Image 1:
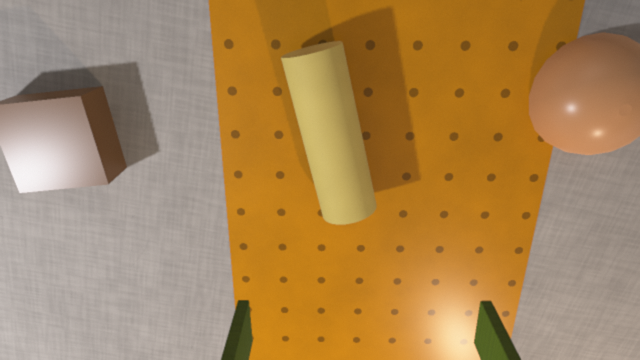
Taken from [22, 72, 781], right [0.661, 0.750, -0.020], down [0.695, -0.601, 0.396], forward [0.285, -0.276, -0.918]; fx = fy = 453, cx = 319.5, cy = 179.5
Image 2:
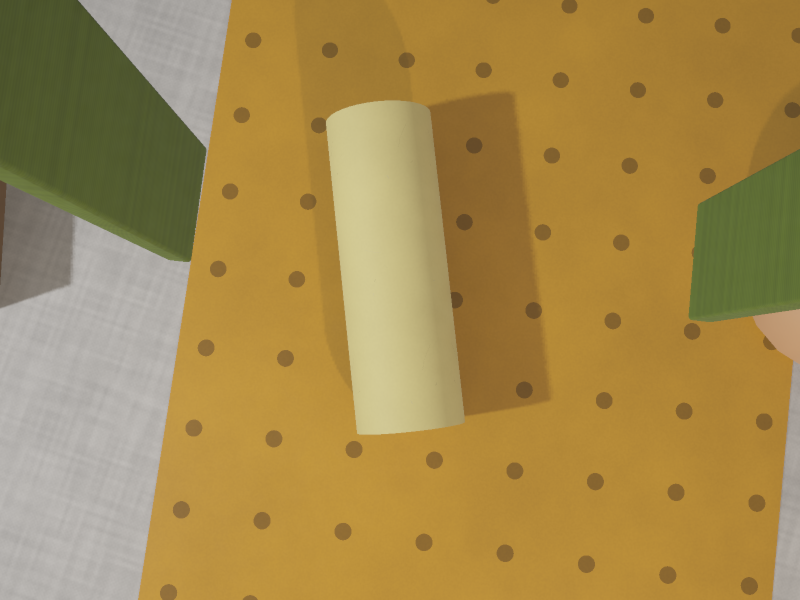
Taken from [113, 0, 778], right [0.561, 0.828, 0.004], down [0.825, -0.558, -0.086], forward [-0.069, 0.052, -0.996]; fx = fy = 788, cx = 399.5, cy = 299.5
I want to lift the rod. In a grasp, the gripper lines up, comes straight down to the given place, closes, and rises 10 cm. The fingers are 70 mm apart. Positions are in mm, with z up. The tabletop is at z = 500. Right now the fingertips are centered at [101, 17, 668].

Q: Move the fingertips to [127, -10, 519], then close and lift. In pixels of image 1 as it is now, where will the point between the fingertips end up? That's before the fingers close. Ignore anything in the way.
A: [340, 208]

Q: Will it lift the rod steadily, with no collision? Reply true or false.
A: true
